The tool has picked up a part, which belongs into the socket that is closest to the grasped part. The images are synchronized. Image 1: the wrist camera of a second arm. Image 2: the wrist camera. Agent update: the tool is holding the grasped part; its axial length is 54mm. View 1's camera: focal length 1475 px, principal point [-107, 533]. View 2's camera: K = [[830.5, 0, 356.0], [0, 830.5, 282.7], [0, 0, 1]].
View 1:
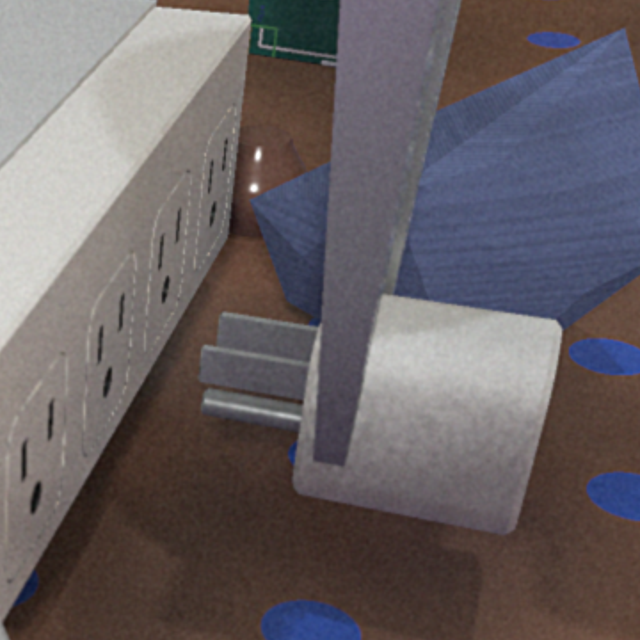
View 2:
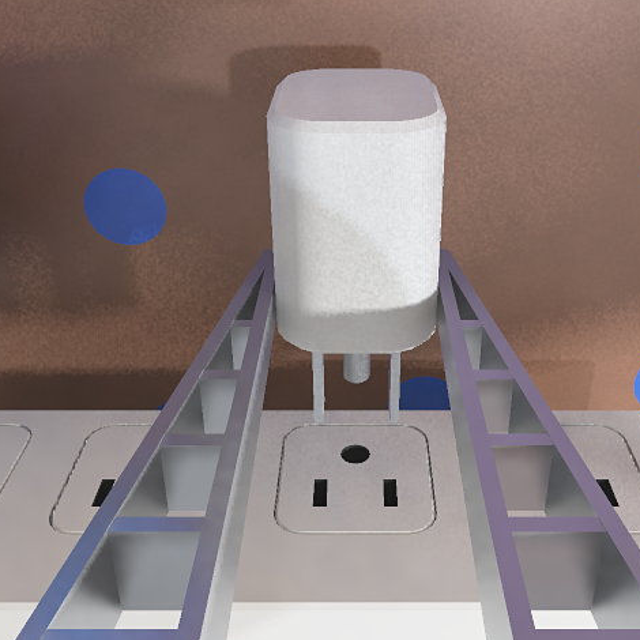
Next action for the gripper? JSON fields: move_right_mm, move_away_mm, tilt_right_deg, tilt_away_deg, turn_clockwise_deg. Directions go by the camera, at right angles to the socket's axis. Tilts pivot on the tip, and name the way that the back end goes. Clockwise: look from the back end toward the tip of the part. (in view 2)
{"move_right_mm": -0.2, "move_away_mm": -0.1, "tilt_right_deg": 0, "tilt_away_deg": 0, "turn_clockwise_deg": 0}
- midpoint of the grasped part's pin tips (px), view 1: [206, 371]
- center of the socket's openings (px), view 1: [109, 353]
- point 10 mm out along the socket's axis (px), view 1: [164, 363]
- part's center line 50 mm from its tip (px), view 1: [510, 425]
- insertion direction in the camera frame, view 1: [-0.92, -0.21, 0.34]
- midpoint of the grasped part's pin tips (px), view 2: [356, 395]
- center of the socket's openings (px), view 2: [355, 474]
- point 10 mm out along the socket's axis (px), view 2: [355, 430]
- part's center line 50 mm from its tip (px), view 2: [356, 119]
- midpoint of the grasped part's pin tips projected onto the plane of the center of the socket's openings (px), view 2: [356, 473]
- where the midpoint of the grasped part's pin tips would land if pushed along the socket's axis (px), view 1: [109, 354]
